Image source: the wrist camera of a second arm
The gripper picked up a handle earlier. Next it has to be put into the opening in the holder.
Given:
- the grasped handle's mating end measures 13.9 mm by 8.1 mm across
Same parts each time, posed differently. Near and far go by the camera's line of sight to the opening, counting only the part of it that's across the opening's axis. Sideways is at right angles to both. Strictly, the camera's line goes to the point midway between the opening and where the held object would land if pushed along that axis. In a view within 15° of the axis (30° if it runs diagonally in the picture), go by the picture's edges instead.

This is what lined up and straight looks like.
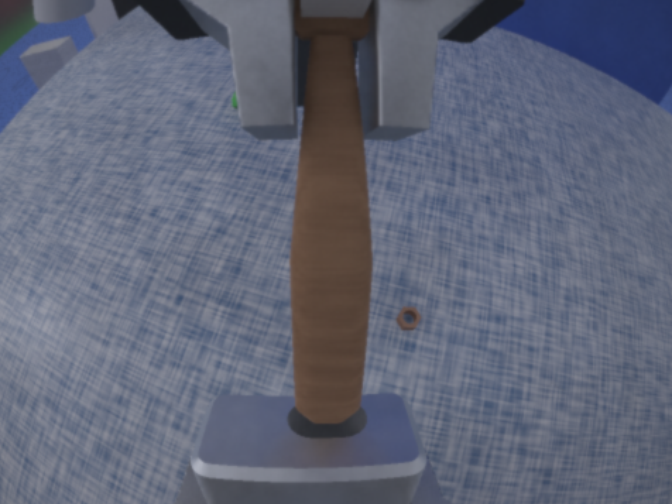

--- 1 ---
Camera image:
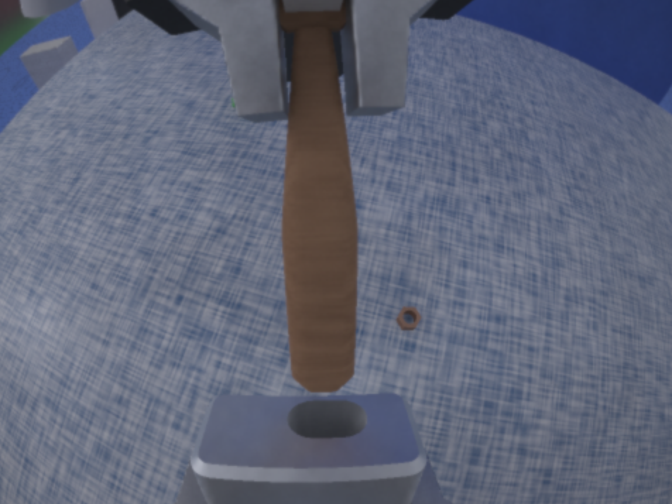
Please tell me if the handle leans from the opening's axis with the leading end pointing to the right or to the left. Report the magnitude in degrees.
2° right
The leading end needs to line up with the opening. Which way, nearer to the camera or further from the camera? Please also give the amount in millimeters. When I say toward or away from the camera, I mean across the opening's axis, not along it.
6.3 mm nearer
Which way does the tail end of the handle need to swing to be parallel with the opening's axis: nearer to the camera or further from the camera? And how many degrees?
0°
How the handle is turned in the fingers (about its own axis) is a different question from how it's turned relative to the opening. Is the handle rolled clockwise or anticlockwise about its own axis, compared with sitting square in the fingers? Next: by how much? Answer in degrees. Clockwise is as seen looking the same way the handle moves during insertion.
0°
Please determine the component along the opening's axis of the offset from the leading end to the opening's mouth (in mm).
4.3

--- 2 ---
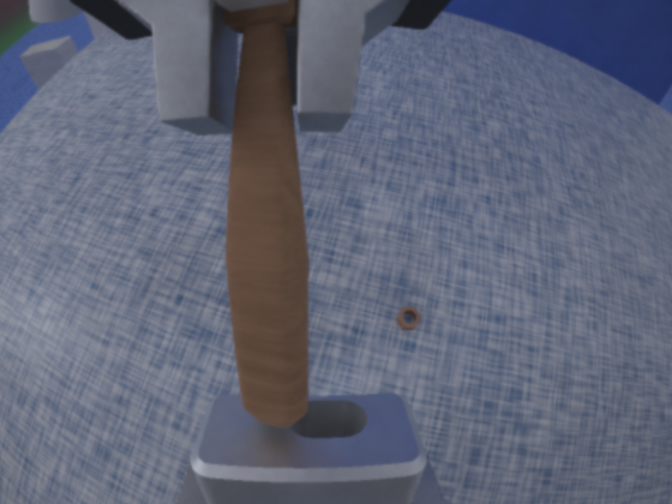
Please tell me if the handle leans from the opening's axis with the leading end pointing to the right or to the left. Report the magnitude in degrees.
1° left
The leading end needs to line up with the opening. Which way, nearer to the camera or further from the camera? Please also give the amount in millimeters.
1.6 mm further
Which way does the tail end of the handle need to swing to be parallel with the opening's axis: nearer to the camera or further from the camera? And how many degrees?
0°
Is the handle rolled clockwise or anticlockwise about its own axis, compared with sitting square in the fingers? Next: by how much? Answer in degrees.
16° clockwise
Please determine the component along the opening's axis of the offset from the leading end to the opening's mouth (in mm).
2.3

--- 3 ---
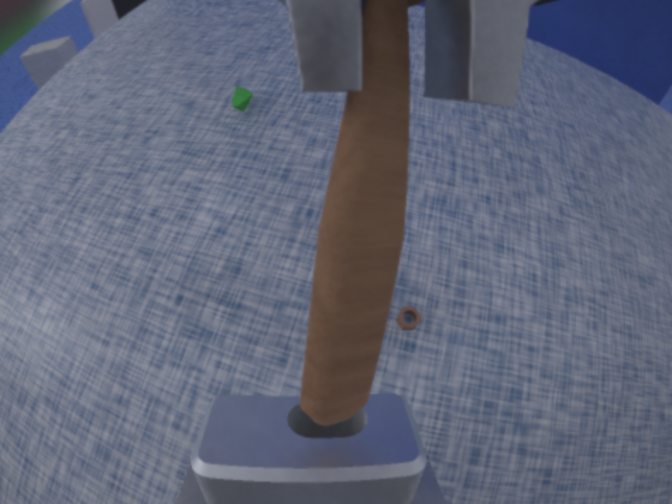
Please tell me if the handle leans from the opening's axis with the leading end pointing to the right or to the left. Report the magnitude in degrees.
6° left
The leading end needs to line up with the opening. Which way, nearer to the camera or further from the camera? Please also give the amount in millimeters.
5.6 mm further
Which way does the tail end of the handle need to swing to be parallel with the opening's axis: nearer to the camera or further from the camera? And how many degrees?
1° nearer
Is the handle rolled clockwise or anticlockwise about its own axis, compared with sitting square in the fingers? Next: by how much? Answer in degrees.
27° anticlockwise
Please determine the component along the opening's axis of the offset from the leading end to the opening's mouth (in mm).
7.0

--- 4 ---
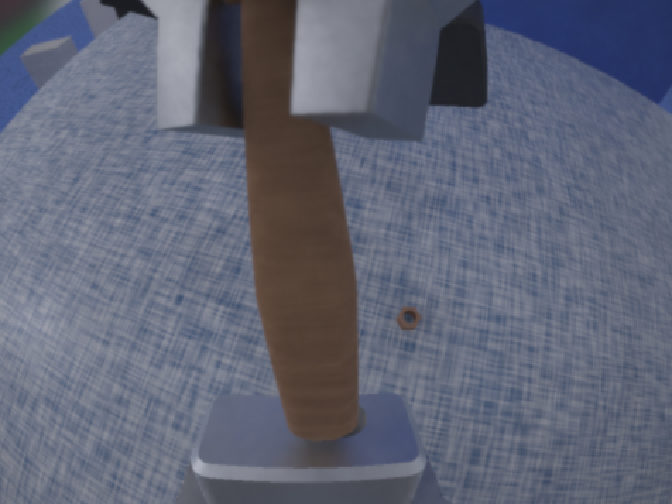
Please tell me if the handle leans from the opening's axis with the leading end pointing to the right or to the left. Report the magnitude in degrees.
4° right
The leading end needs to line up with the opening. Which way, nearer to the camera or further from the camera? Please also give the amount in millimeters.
5.6 mm further
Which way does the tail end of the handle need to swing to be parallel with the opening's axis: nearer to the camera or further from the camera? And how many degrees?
10° further
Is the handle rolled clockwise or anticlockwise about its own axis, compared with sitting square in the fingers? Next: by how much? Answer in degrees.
29° anticlockwise
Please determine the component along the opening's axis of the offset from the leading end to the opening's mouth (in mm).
2.0

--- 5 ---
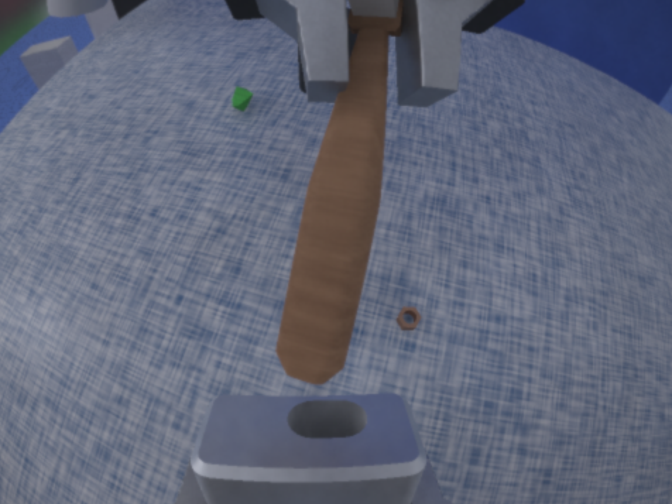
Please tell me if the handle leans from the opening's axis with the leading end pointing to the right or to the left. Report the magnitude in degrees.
11° left
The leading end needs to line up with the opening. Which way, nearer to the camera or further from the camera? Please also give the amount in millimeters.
0.3 mm further
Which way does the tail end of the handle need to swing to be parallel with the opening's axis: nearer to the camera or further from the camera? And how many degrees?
16° nearer
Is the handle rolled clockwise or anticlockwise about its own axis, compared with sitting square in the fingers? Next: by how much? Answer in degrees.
18° clockwise
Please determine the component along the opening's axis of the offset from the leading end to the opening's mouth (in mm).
12.4

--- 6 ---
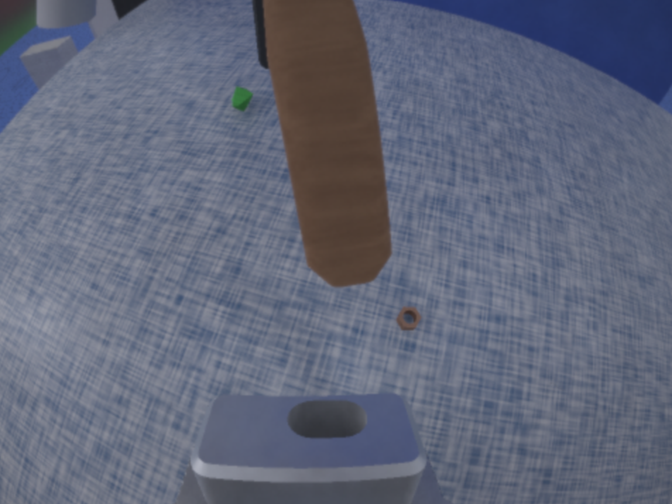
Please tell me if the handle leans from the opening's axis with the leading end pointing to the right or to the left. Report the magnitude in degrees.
9° right
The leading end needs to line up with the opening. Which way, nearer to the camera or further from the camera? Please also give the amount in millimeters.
1.1 mm further
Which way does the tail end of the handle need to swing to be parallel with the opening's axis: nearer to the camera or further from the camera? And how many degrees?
6° further
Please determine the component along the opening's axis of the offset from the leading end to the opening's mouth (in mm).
34.0

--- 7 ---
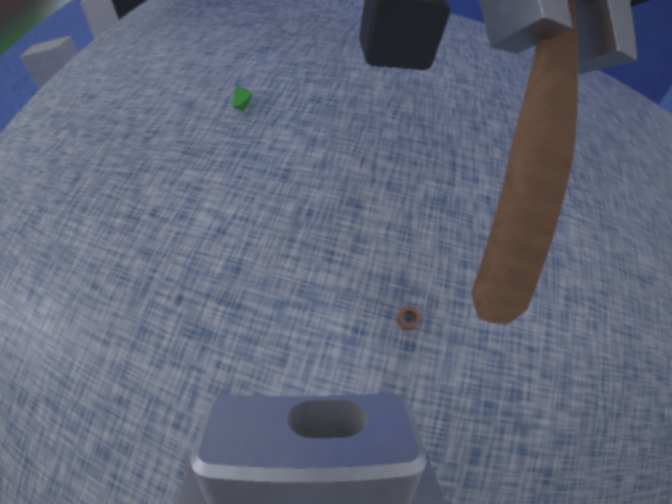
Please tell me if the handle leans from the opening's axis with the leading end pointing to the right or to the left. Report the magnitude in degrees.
9° left
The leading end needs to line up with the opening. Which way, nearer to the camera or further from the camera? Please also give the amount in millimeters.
13.4 mm nearer
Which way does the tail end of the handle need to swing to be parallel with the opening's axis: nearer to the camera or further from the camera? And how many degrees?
5° nearer
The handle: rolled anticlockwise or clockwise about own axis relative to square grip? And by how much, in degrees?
0°
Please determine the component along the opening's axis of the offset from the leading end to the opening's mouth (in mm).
23.3
